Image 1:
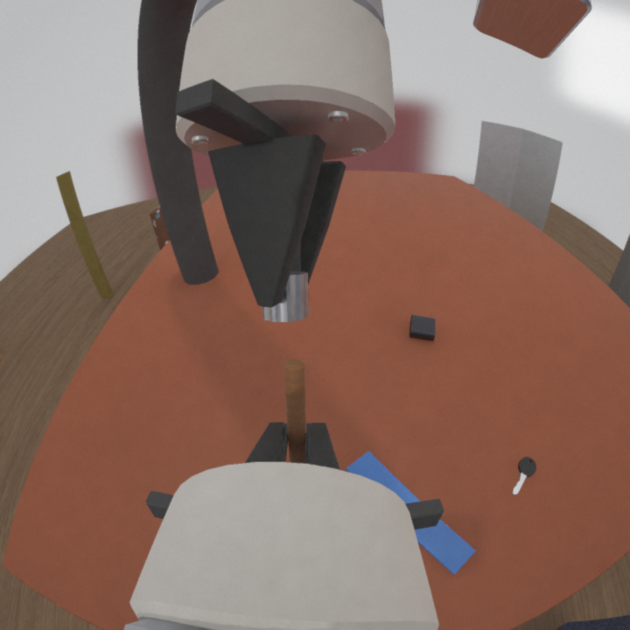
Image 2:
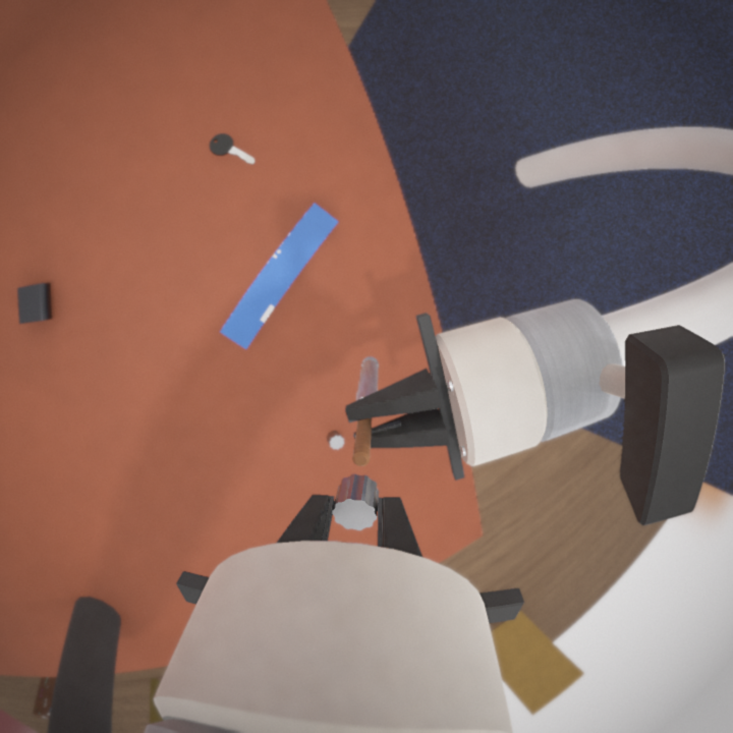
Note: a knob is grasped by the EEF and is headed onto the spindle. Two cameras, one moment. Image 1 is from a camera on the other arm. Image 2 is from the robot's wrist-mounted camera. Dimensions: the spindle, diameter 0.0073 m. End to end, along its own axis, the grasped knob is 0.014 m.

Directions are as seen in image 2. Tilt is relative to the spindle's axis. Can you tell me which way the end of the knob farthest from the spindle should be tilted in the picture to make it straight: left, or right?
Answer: Right
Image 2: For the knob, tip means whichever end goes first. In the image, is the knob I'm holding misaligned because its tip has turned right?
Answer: Yes
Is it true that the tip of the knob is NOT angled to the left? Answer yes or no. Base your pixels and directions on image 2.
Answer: yes
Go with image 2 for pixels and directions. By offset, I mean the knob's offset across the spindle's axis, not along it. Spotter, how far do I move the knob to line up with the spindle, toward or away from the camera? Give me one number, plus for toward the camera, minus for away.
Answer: +2.7 mm
